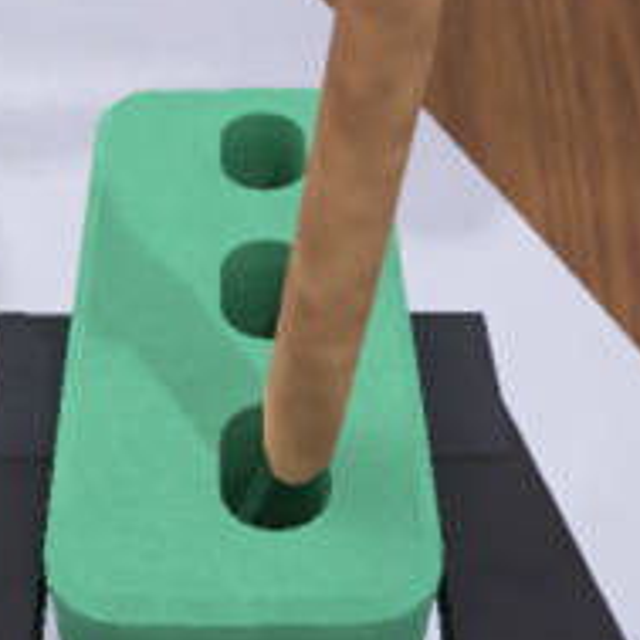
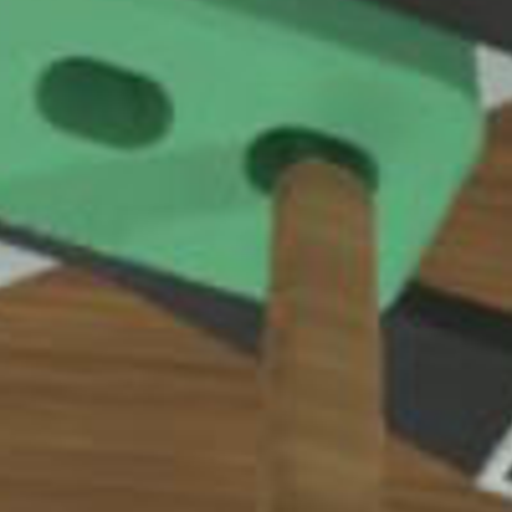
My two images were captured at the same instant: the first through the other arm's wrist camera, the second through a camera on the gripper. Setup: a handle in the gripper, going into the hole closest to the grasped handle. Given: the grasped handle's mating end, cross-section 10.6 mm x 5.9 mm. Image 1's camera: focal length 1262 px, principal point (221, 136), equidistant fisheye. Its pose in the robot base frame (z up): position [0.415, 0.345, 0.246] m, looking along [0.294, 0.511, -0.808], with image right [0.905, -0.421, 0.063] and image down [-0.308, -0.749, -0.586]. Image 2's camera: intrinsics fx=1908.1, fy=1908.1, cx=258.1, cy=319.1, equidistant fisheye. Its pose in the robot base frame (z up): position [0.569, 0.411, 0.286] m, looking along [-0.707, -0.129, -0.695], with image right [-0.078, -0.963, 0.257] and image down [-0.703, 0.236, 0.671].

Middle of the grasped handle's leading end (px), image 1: (291, 455)
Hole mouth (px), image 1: (274, 464)
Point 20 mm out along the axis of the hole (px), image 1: (281, 305)
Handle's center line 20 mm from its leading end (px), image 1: (330, 283)
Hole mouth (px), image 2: (311, 170)
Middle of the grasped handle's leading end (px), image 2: (324, 178)
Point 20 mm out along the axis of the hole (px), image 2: (309, 299)
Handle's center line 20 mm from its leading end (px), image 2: (323, 288)
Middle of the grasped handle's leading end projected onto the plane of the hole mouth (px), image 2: (324, 163)
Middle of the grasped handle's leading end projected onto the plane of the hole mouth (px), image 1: (290, 472)

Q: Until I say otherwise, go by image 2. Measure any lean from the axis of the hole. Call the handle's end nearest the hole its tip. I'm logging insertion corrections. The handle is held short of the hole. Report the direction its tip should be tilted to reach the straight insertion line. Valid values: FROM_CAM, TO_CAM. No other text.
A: TO_CAM

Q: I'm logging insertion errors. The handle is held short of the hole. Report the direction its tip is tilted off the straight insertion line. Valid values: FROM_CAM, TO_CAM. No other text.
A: FROM_CAM

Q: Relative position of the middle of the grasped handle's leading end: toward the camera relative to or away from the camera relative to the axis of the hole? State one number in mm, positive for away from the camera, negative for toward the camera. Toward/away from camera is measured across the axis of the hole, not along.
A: -1

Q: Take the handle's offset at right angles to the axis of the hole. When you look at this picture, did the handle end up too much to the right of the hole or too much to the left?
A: right

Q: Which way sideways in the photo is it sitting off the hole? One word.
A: right
